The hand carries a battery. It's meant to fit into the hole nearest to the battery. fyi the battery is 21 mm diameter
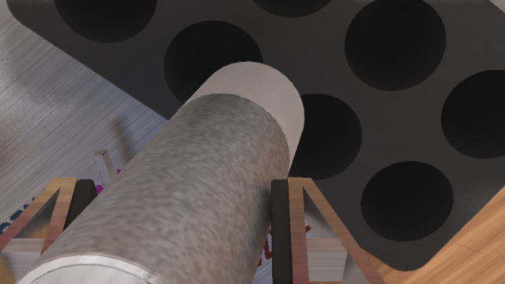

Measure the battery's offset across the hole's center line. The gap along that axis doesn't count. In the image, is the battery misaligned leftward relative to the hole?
No
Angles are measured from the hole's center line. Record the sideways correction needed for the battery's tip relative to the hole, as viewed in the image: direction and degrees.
Left, 11°
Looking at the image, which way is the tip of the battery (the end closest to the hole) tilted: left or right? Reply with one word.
right
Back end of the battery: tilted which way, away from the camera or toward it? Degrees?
Toward the camera, 5°
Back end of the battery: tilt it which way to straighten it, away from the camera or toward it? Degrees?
Away from the camera, 5°
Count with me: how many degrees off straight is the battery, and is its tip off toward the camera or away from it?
5 degrees, away from the camera.
